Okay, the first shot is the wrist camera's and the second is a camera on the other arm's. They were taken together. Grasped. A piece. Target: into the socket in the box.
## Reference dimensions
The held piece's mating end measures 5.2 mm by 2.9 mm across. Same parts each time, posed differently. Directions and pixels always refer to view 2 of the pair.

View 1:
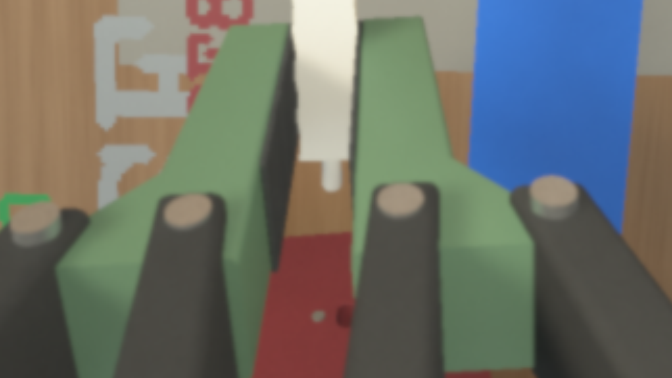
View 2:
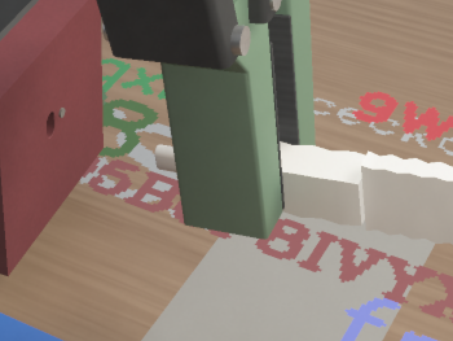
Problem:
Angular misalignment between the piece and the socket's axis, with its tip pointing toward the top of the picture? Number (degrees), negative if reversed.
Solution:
-5
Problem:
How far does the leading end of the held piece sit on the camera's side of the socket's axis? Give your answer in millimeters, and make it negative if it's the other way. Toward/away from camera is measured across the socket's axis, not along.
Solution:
-1.6
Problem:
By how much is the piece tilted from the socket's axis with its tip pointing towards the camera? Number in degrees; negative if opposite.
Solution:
-7
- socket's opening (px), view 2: (50, 125)

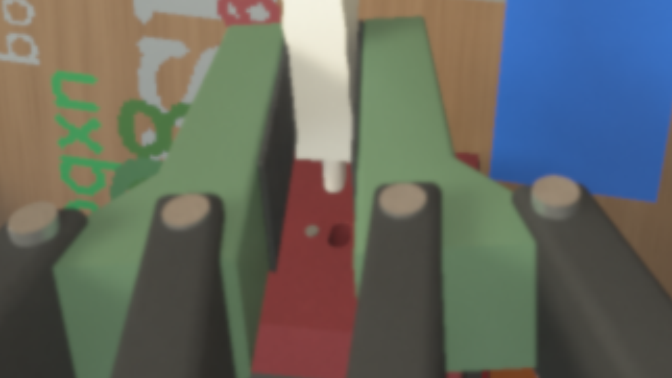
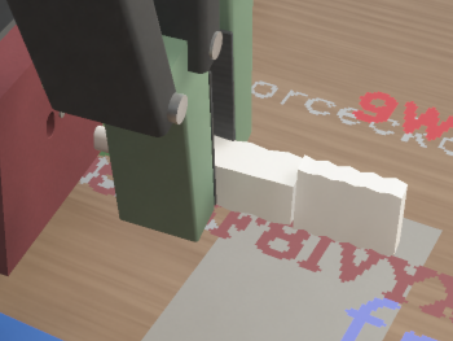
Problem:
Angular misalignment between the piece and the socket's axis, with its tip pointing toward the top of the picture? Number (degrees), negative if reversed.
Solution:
0
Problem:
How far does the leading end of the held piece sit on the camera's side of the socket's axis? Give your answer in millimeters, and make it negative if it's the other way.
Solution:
0.0
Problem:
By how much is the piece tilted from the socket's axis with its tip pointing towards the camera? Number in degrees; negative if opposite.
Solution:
0
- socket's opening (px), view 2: (50, 125)

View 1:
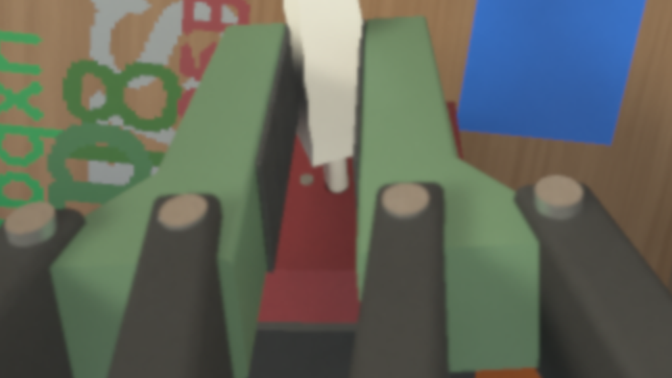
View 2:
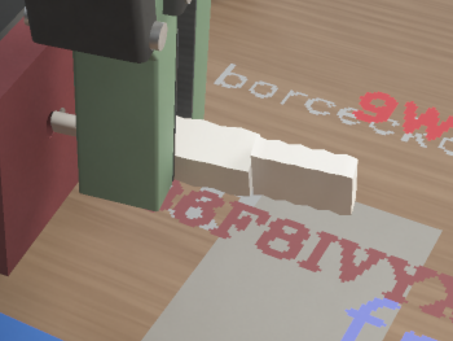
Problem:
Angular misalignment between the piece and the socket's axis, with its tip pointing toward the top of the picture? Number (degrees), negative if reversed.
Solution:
-2
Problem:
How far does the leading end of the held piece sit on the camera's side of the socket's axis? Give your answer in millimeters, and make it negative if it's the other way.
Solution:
0.8
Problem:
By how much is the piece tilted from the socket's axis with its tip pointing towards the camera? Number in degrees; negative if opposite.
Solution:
4
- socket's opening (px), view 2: (50, 125)

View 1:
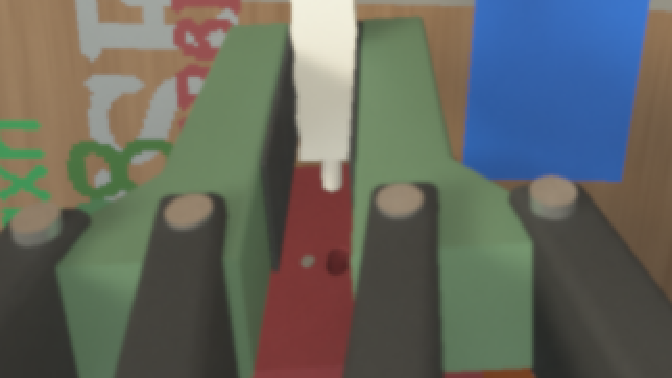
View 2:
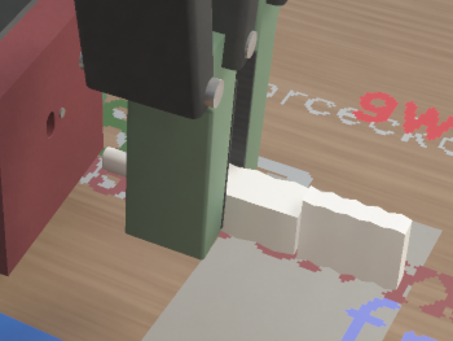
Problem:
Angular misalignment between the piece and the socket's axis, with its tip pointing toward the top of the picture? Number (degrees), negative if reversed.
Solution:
2
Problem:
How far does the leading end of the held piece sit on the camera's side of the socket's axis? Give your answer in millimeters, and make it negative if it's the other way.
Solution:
-2.8
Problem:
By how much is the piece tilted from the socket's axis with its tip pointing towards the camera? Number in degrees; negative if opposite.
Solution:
-1
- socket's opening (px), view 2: (50, 125)

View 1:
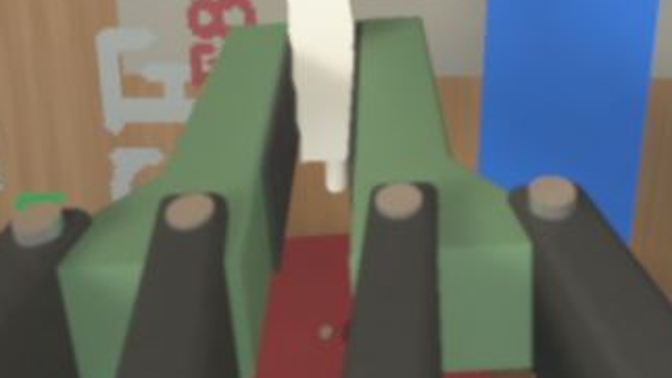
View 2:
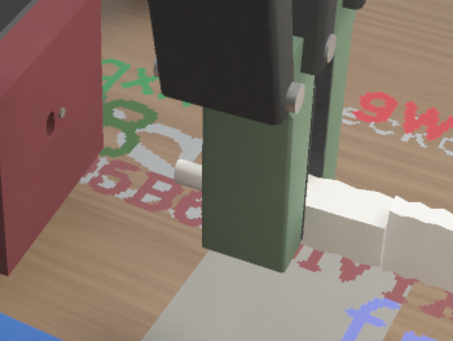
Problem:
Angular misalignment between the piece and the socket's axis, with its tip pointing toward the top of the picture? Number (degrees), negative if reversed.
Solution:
1
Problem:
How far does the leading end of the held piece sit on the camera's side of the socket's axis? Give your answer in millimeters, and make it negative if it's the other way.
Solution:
-2.3
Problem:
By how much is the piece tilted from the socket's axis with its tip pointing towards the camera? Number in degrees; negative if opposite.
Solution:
-1
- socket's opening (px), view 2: (50, 125)

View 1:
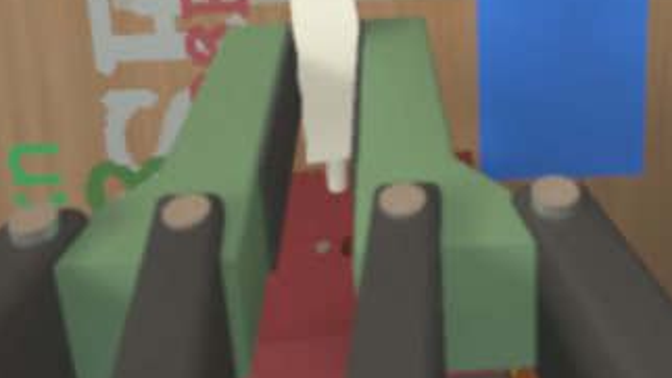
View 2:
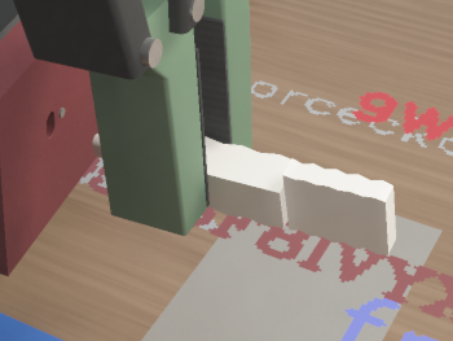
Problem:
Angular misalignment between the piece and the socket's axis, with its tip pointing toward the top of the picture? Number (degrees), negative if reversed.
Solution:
-1
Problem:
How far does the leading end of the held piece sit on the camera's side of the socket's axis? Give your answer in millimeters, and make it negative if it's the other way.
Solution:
-2.6
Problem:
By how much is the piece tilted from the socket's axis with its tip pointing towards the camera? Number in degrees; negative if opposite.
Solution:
-7
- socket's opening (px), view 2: (50, 125)
